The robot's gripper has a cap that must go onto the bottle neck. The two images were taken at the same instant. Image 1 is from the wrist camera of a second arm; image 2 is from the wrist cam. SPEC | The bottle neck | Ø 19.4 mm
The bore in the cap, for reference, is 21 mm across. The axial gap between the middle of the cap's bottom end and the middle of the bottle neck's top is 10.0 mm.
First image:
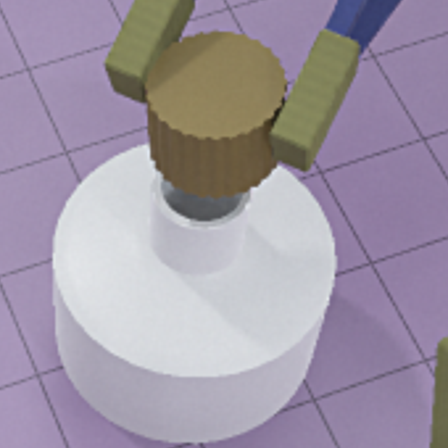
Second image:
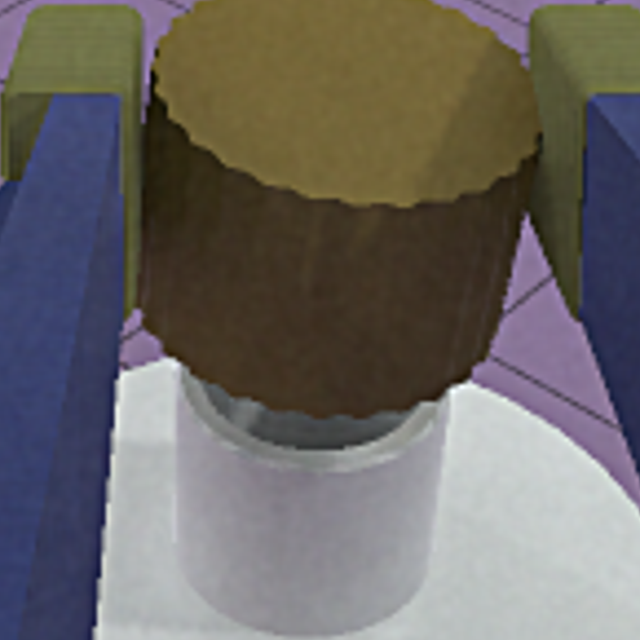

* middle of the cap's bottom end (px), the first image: (215,144)
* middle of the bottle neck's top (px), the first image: (202,186)
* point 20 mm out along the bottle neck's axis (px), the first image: (210,122)
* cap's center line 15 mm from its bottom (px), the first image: (215,91)
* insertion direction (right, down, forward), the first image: [0.01, 0.45, 0.89]
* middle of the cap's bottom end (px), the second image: (313,290)
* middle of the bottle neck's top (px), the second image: (312,371)
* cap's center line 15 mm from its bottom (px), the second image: (345,108)
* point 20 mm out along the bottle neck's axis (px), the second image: (326,143)
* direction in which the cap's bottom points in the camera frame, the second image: [-0.11, 0.81, 0.57]
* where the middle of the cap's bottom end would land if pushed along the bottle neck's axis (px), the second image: (307,401)
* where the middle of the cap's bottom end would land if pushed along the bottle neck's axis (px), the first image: (211,176)
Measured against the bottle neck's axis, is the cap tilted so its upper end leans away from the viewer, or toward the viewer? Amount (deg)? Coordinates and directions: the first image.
away, 1°
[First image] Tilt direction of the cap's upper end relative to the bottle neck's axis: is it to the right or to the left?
left
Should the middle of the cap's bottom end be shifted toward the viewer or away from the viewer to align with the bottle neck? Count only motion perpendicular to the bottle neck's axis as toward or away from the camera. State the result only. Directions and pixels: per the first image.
toward
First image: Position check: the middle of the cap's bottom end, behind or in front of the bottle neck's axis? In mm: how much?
behind, 2.8 mm
